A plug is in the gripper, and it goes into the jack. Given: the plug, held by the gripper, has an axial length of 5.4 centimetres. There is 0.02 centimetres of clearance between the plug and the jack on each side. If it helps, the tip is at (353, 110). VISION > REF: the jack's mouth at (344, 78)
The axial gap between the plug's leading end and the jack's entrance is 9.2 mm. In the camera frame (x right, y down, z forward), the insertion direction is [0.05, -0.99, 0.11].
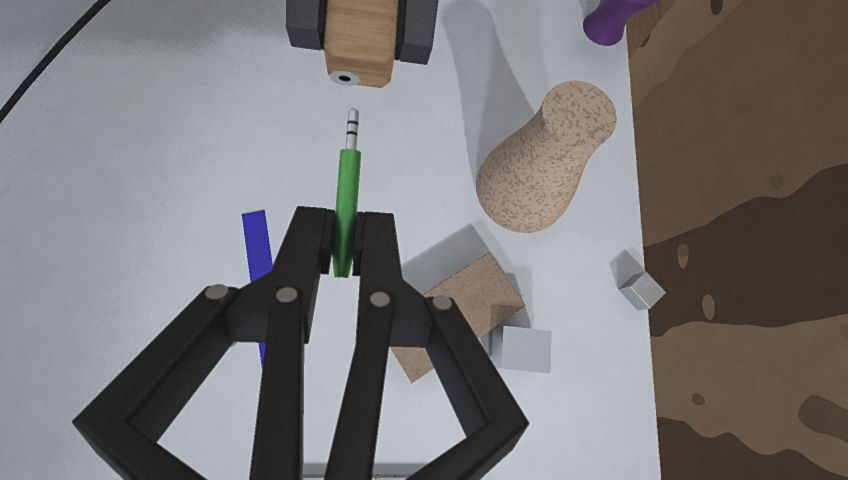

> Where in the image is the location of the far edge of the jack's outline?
(344, 81)

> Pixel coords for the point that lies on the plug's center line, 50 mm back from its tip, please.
(342, 264)

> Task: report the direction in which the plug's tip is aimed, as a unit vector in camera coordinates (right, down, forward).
[0.05, -0.99, 0.11]

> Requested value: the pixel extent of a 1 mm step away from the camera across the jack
1.5

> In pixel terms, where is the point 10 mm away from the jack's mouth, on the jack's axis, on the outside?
(342, 108)

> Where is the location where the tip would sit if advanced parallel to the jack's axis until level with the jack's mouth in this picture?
(355, 83)

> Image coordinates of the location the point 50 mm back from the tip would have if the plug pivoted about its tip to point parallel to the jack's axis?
(342, 264)

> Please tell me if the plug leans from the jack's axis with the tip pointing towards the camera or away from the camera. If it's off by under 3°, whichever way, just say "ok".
ok

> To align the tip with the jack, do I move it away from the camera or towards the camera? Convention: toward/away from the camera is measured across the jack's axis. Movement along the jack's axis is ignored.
Towards

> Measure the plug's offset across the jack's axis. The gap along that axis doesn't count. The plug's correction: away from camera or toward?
Toward the camera.
